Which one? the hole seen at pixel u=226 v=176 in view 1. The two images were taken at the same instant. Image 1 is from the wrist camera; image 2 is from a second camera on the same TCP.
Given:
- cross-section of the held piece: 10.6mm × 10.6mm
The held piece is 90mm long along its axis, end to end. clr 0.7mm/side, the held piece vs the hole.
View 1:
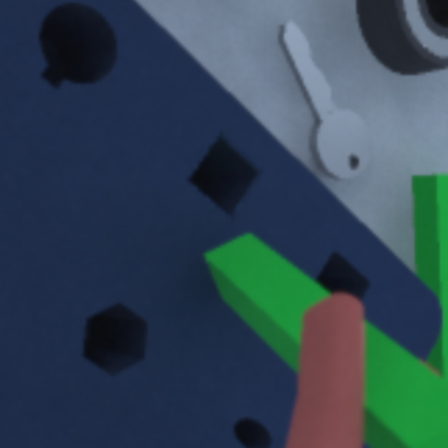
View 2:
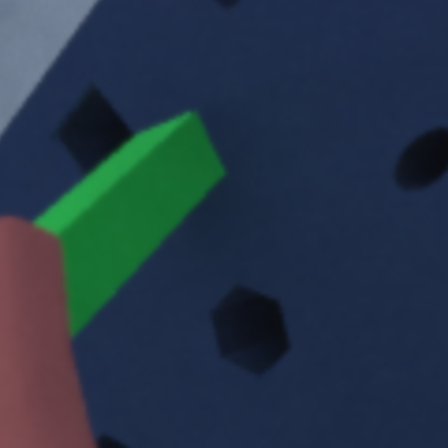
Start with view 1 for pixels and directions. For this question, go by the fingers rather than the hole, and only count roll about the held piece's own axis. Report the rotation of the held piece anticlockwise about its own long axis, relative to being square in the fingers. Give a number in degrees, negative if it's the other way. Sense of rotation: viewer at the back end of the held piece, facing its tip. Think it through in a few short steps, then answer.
Across its tip, its midline runs from (213,276) to (258,254)
Square in the fingers, that would run from (219,284) to (252,246)
So it's rolled about 25° clockwise
So: -25
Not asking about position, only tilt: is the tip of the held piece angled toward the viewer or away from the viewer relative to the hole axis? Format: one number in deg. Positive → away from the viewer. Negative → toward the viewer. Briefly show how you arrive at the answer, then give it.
Tip at (235,265)
50 mm back along its center line: (331,349)
If it were straight, that would be at (386,273)
The difference has a component of 47.9 px toward the viewer
At about 4.76 px/mm, that's 47.9 / 4.76 = 10.1 mm
Its back end leans asin(10.1 / 50) = 12° that way, so its tip points away from the viewer
So: 12
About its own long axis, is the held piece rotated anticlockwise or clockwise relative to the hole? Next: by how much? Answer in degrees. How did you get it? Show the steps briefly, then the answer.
Across its tip, its midline runs from (213,276) to (258,254)
Matched to the hole, that would run from (219,284) to (252,246)
So it's rolled about 25° clockwise
So: clockwise, 25°
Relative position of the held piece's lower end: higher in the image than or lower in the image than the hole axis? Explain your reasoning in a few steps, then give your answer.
Tip at (235,265), hole at (226,176)
Gap along the axis ≈ 2.4 mm
Pushed straight in, it lands at (230,265)
Its miss has a component of 88.9 px toward the bottom of the picture
Scale that way ≈ 4.74 px/mm
Offset = 88.9 / 4.74 = 18.8 mm
So: lower
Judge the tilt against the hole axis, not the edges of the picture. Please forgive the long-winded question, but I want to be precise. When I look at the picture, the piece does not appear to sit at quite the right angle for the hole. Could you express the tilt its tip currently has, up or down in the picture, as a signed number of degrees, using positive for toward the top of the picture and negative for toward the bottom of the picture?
+14°
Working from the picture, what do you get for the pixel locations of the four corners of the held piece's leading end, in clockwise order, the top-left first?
(203,254), (249,232), (266,275), (222,297)
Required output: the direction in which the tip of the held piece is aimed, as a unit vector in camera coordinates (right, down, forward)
[-0.45, -0.31, 0.84]
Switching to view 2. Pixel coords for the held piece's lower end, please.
(180,153)
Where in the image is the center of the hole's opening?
(93,137)
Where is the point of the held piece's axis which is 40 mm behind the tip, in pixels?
(73,255)
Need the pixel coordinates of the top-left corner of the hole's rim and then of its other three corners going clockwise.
(92,85), (135,138), (95,188), (54,136)
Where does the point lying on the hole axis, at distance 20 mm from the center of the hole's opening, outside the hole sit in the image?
(14,149)
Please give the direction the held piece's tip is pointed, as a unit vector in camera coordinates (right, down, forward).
[0.47, -0.38, 0.80]
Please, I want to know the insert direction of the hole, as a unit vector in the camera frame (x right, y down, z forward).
[0.68, -0.15, 0.72]
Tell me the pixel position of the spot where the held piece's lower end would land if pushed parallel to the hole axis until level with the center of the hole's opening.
(189,151)
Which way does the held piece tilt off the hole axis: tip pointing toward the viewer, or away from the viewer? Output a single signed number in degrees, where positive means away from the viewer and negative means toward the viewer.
11
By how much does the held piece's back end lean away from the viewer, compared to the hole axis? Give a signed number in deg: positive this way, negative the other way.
-11
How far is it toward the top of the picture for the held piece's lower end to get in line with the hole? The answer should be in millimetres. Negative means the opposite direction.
4.8
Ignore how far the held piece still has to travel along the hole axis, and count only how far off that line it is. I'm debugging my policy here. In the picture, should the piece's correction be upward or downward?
Upward
